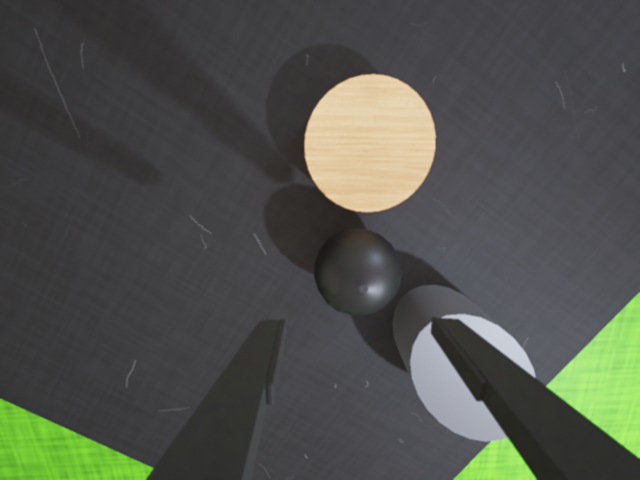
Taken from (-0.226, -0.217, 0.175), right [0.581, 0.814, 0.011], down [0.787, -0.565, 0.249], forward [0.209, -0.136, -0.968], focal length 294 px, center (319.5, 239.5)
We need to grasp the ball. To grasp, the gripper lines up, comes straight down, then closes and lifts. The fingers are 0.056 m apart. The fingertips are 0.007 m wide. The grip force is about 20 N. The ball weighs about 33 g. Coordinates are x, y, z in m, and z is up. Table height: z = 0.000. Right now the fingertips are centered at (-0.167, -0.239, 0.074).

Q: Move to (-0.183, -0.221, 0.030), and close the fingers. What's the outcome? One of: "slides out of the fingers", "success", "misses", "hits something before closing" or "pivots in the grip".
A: slides out of the fingers

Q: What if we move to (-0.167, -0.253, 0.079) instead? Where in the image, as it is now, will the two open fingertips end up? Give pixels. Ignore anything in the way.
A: (255, 355) and (404, 353)

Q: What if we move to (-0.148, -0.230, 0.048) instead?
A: (331, 316) and (447, 315)

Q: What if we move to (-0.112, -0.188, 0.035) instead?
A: (432, 312) and (537, 311)

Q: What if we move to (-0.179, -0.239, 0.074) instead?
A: (267, 304) and (415, 302)

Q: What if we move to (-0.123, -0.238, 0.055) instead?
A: (347, 369) and (464, 368)

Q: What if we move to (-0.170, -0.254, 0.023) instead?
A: (271, 288) and (371, 287)

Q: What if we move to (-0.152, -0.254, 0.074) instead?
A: (279, 373) and (418, 371)

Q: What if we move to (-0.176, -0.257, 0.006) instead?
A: (265, 271) and (357, 270)
